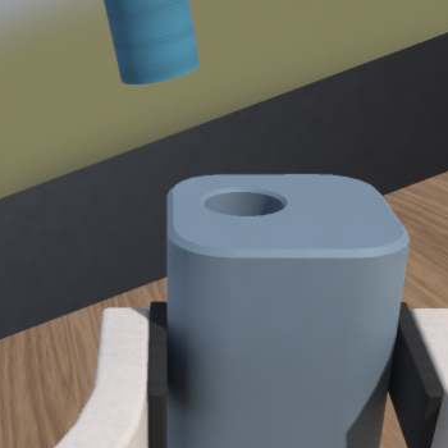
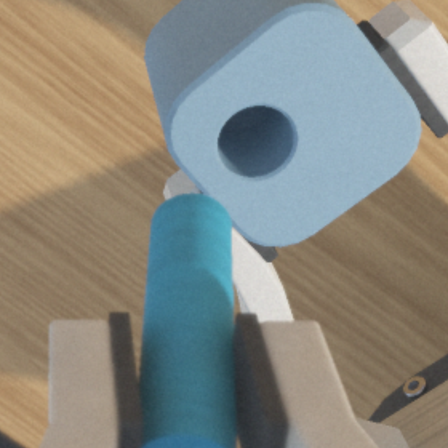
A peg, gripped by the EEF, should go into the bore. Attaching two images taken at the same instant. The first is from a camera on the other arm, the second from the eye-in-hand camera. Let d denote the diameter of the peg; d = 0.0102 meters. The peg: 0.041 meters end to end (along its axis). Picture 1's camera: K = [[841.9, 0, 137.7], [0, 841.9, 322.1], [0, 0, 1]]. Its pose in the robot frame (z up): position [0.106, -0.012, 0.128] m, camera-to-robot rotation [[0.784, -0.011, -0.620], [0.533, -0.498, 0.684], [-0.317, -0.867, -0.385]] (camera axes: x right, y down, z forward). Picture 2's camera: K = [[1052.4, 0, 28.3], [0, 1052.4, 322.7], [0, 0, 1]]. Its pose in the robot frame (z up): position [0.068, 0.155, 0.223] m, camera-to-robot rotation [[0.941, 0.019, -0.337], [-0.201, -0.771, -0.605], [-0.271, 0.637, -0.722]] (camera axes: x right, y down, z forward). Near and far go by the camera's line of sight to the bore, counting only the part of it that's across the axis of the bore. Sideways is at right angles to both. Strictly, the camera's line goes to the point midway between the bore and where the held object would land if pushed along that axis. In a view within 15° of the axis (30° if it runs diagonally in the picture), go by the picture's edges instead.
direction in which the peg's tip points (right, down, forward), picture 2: [0.13, -0.64, 0.76]
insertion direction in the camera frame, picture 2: [0.01, -0.52, 0.86]

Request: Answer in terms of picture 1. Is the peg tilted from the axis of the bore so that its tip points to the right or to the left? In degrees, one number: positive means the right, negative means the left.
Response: 11

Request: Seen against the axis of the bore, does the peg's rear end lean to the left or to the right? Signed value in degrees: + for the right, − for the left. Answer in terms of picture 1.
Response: -11
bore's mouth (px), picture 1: (243, 201)
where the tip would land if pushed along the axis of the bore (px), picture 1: (160, 193)
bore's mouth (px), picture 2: (256, 143)
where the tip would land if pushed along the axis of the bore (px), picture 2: (177, 176)
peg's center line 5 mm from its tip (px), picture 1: (152, 32)
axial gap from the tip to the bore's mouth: 16 mm
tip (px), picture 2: (191, 227)

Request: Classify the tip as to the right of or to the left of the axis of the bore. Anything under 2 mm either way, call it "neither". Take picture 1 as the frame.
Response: left

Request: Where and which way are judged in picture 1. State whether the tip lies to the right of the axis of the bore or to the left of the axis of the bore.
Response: left
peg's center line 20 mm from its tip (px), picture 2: (188, 328)
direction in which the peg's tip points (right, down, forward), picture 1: [0.21, 0.85, 0.48]

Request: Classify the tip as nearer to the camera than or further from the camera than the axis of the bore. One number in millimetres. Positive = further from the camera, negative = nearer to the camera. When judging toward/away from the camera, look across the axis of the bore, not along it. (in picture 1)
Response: 3

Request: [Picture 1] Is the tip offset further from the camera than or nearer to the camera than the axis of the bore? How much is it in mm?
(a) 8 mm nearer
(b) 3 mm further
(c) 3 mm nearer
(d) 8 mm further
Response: b
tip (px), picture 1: (160, 72)
